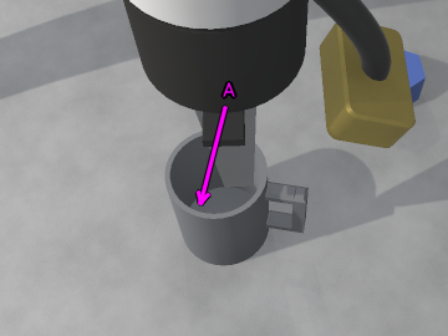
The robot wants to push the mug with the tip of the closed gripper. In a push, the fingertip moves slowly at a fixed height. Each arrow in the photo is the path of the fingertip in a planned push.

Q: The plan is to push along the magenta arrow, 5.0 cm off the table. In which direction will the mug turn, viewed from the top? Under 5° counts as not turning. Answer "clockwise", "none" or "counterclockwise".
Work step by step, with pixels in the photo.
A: The push goes from [225, 107] to [200, 203].
In the photo, it goes mostly down.
The center of mass is at [230, 204]. Projected to the push's height, it's at [229, 196].
The push's line passes left of the center of mass.
Pushing down, left of the center of mass, turns it counterclockwise.
Answer: counterclockwise
